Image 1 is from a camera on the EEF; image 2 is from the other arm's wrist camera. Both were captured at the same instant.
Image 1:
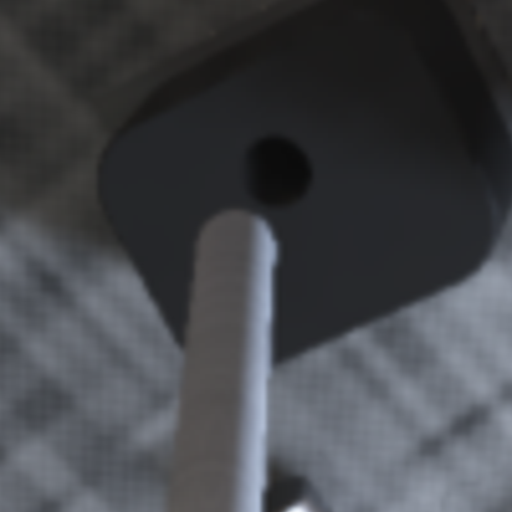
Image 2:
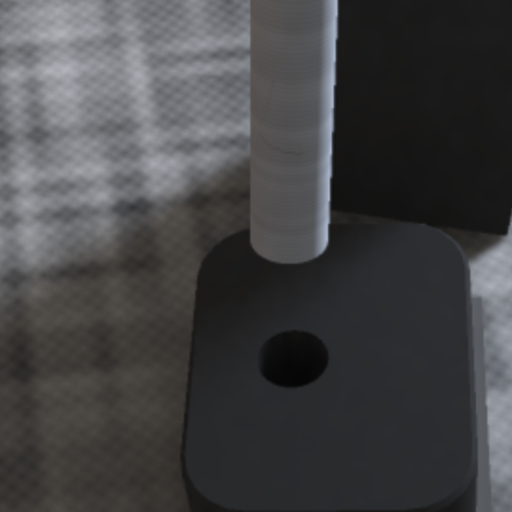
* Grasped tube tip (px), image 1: (235, 247)
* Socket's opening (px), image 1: (275, 172)
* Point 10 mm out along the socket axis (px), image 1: (258, 198)
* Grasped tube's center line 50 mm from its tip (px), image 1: (221, 415)
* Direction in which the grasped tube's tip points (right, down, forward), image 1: [0.07, -0.55, 0.83]
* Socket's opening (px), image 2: (292, 358)
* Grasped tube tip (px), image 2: (289, 239)
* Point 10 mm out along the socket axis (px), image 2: (286, 309)
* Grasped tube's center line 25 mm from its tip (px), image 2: (292, 50)
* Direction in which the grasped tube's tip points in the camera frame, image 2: [-0.01, 0.73, 0.68]
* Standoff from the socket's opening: 23.3 mm
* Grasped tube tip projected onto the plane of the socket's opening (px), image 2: (303, 361)
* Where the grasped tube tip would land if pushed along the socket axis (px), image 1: (278, 183)

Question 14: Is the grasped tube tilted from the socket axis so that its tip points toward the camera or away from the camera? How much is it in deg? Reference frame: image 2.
Toward, 10°

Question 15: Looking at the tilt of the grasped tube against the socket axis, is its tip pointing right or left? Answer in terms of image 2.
Left

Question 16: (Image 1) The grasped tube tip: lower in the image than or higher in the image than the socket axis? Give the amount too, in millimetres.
Lower, 1.4 mm

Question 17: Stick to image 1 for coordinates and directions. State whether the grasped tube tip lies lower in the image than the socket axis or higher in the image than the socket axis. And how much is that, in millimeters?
Lower, 1.4 mm

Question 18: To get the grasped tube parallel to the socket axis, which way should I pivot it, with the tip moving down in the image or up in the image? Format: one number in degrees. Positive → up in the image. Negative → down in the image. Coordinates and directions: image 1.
1

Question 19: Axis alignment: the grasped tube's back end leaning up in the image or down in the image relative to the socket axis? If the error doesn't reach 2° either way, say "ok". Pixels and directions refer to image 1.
ok
